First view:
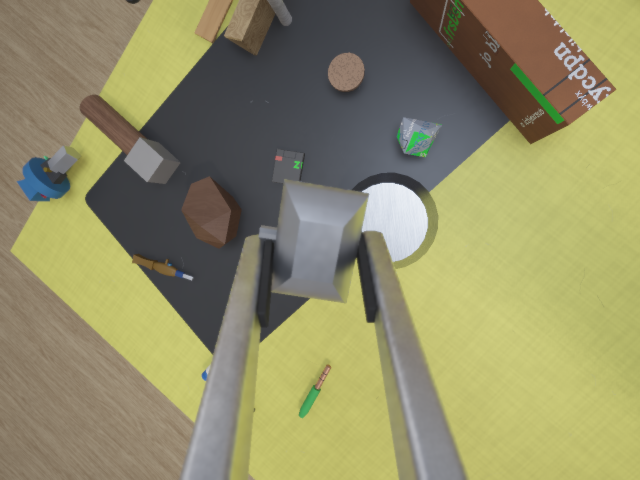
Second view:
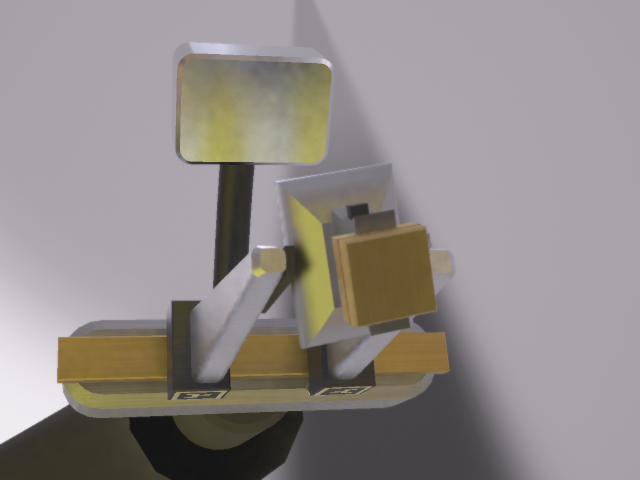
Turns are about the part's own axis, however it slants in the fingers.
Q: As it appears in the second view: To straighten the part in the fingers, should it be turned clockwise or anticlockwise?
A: clockwise

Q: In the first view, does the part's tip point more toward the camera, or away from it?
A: away
